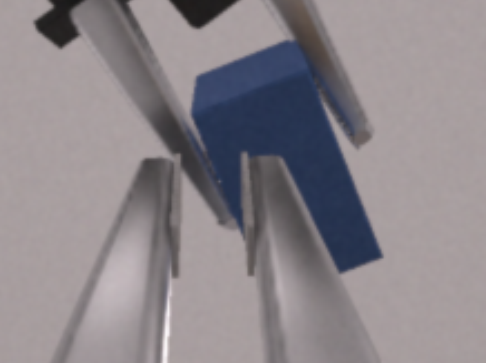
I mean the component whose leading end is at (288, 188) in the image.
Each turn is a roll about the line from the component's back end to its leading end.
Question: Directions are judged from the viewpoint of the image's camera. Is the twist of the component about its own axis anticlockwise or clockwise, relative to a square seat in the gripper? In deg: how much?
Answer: clockwise, 13°
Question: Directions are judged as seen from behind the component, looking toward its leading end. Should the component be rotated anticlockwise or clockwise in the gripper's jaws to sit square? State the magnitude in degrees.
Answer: clockwise, 13°
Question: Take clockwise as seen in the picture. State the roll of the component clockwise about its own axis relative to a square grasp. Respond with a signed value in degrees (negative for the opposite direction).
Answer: 13
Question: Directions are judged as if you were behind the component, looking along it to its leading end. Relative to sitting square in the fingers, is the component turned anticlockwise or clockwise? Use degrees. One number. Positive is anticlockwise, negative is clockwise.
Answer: 13
